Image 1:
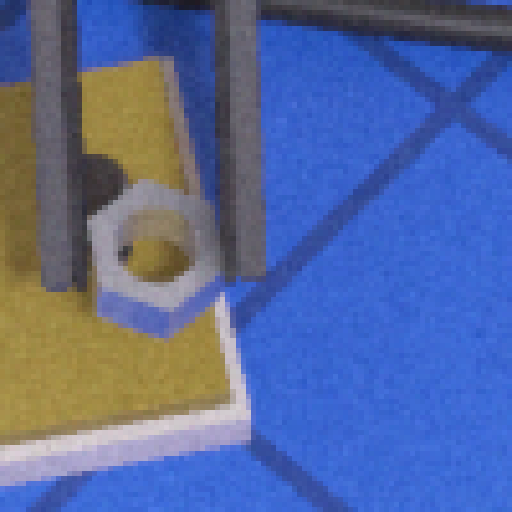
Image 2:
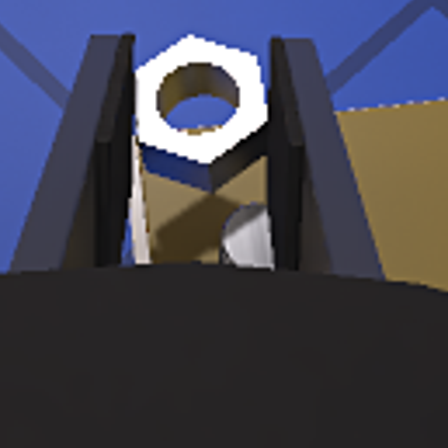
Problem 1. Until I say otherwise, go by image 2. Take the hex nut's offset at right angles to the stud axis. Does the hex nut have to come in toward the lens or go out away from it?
in
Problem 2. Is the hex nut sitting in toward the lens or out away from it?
out
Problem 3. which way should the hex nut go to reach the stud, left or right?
right
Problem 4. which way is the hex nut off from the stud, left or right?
left
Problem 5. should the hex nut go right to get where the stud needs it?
yes
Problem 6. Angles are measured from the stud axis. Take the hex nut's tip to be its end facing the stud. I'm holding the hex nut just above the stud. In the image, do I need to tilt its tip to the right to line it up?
No
